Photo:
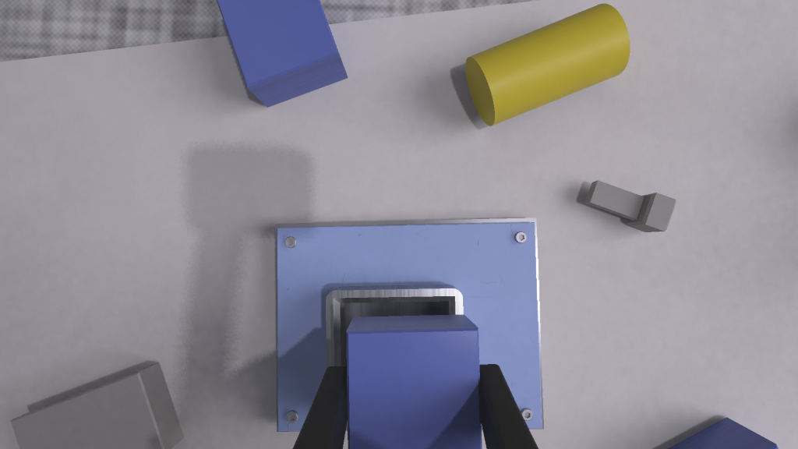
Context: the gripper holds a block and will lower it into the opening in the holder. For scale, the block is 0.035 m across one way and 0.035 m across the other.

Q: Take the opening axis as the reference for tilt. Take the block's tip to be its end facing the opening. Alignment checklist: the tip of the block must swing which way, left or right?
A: right

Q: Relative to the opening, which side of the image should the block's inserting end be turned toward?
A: Right

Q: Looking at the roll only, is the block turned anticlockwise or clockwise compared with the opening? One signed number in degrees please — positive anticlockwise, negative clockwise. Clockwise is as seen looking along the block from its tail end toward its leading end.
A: 0

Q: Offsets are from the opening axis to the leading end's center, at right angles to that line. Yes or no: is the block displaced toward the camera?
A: No

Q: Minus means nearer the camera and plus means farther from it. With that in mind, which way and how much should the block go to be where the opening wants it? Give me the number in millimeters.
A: -1.4 mm
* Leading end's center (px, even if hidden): (409, 371)
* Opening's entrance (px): (395, 358)
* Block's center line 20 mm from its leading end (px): (413, 394)
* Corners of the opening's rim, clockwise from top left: (339, 304), (449, 302), (452, 415), (340, 416)
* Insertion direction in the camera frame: [0.03, 0.05, 1.00]
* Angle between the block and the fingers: 24°
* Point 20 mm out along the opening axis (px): (392, 378)
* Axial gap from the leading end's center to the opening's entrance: 7.9 mm
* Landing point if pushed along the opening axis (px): (409, 364)
